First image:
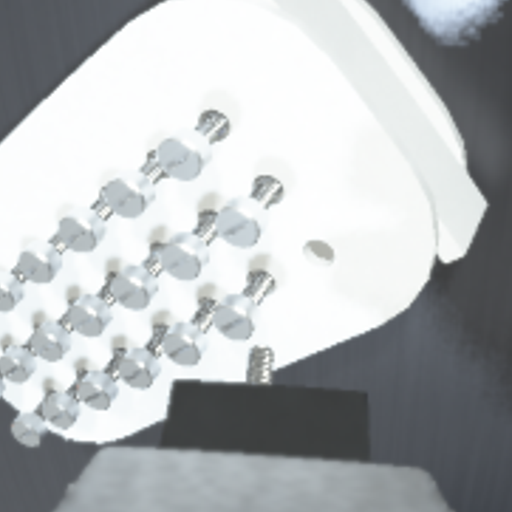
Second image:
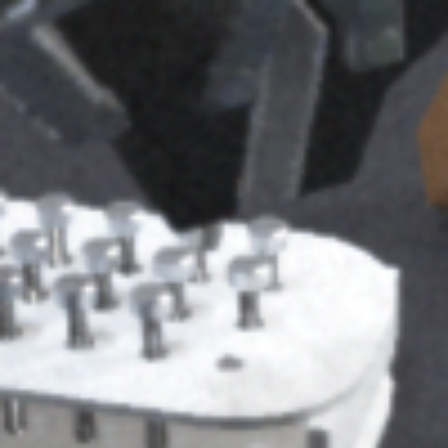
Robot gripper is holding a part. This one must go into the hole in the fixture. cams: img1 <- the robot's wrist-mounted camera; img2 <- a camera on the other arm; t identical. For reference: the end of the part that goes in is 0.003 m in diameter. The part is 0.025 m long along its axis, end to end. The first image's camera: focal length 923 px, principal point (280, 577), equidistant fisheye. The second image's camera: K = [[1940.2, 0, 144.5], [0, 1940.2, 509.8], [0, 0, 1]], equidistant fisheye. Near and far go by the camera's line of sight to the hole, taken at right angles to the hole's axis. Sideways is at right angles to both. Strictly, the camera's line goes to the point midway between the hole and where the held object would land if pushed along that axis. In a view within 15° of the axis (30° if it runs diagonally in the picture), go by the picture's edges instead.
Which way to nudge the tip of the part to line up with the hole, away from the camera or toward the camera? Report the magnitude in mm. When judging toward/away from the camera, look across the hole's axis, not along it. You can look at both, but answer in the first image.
Toward, 2.1 mm
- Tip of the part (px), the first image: (261, 352)
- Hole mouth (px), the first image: (318, 253)
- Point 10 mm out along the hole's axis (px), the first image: (289, 297)
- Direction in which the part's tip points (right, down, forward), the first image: [0.05, -0.85, 0.53]
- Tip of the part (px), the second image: (210, 246)
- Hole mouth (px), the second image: (228, 363)
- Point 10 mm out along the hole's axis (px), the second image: (227, 296)
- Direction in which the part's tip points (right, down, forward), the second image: [-0.08, 0.58, 0.81]
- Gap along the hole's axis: 18.0 mm
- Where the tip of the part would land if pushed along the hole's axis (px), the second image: (213, 367)
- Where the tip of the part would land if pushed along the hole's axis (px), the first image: (316, 267)
